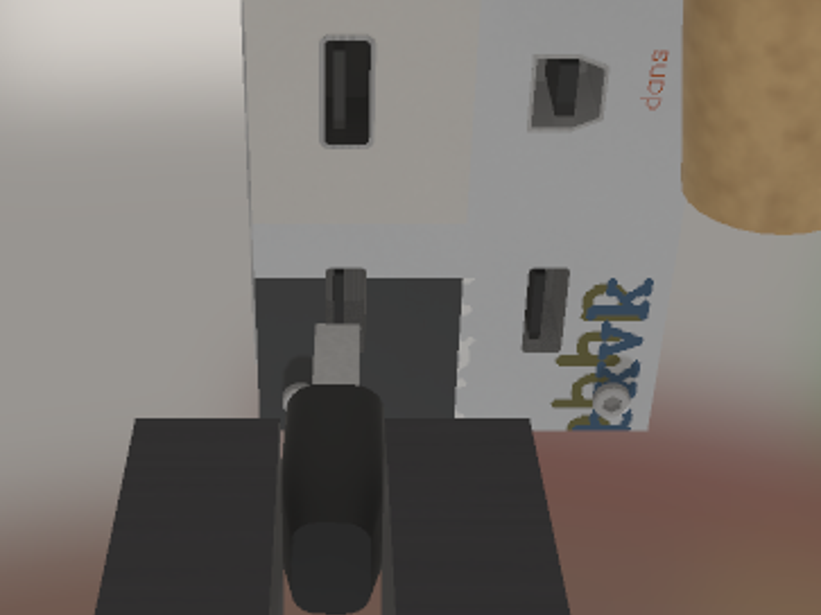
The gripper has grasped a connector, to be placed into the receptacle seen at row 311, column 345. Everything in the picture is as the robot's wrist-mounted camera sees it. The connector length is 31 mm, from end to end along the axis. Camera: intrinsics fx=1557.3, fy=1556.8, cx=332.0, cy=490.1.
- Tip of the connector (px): (337, 372)
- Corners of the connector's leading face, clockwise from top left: (315, 322), (360, 322), (358, 419), (316, 419)
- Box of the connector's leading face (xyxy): [315, 322, 360, 419]
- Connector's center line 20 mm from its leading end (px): (333, 493)
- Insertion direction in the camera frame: [0.00, -0.64, 0.76]
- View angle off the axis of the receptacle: 34°
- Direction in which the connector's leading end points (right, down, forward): [0.02, -0.62, 0.78]
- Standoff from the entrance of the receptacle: 32.6 mm
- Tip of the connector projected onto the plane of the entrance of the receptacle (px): (337, 211)
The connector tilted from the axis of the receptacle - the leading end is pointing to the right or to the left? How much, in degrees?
1° right
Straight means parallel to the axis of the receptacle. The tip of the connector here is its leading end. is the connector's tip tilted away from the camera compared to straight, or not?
yes
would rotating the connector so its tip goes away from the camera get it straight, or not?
no
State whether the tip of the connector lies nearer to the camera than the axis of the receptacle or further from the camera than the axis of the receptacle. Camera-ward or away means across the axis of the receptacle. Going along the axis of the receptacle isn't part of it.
Nearer
